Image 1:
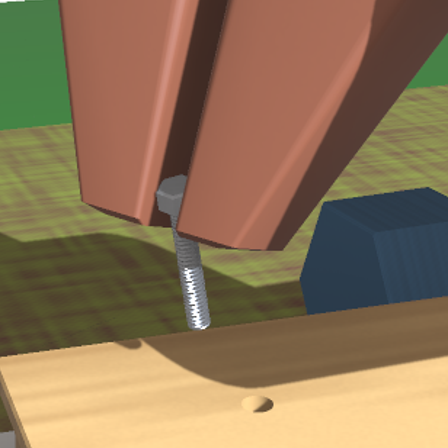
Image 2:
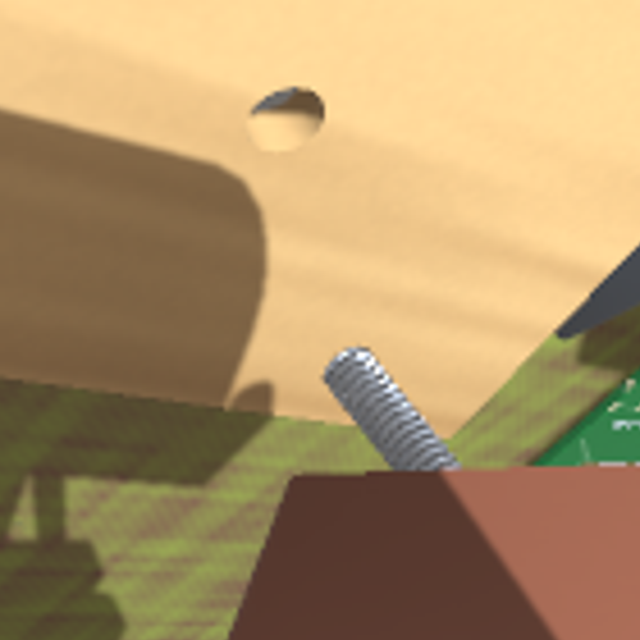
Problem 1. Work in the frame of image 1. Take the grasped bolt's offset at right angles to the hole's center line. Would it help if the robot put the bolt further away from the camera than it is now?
No
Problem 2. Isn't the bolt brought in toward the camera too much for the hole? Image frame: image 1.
No
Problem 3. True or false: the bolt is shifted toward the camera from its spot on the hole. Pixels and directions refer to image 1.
False
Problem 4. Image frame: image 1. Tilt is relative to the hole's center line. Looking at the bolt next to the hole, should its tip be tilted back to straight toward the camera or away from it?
Its tip should be tilted back toward the camera.
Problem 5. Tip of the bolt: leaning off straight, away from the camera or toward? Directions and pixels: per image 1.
Away
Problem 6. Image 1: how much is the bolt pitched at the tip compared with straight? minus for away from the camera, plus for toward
-9.0°
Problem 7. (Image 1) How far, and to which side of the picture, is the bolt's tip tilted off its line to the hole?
7.8° to the right
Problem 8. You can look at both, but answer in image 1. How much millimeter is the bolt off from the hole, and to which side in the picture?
7.6 mm to the left
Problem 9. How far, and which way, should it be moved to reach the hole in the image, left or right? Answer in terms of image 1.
7.6 mm right
